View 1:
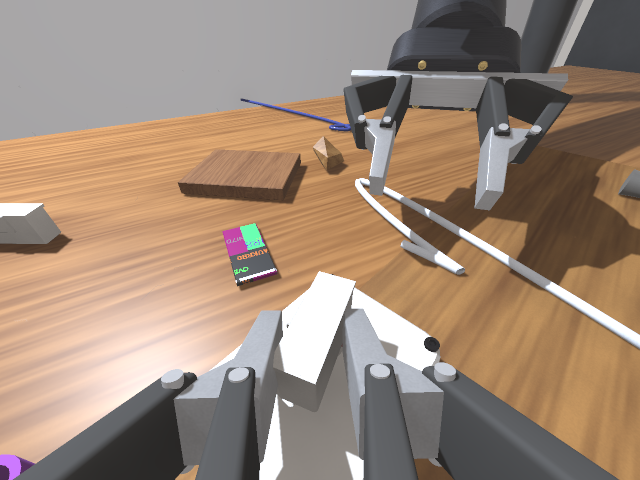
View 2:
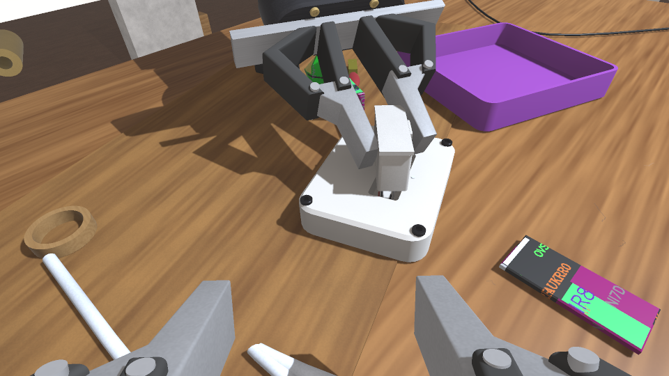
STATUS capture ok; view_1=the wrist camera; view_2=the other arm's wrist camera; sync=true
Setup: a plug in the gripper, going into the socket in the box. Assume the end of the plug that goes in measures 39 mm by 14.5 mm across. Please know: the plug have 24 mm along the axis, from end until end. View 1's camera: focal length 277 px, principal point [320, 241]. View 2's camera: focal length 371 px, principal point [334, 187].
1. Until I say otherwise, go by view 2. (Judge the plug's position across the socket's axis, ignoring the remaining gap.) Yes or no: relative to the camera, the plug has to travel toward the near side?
Yes
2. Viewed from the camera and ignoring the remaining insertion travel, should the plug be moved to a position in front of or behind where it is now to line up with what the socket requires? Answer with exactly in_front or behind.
in_front
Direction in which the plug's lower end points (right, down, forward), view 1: [0.01, 0.77, 0.63]
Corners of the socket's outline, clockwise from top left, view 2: [389, 149], [416, 154], [397, 201], [367, 193]
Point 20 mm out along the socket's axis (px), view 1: [312, 325]
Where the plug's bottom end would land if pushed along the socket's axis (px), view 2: [388, 171]
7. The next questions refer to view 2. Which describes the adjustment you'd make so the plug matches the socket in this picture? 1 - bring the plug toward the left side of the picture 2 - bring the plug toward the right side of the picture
2
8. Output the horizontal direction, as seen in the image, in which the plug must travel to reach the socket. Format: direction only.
right
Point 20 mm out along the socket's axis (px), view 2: [396, 141]
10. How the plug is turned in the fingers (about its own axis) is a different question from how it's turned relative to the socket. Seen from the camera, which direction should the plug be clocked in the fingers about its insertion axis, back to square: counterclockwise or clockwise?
counterclockwise
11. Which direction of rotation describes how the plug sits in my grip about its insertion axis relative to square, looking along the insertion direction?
Clockwise
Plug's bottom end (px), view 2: [389, 166]
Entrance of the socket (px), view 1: [314, 354]
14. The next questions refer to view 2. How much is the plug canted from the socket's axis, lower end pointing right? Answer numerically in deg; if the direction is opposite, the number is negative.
0.0
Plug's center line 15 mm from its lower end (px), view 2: [391, 141]
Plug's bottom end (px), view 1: [318, 354]
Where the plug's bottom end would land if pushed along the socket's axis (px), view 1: [318, 359]
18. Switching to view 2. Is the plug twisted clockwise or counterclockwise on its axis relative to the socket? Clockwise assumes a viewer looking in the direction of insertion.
Counterclockwise
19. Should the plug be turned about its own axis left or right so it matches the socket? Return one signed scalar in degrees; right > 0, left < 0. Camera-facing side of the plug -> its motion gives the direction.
-20.6
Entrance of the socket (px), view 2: [393, 173]
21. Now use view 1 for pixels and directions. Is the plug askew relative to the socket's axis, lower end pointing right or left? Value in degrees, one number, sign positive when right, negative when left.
0.0
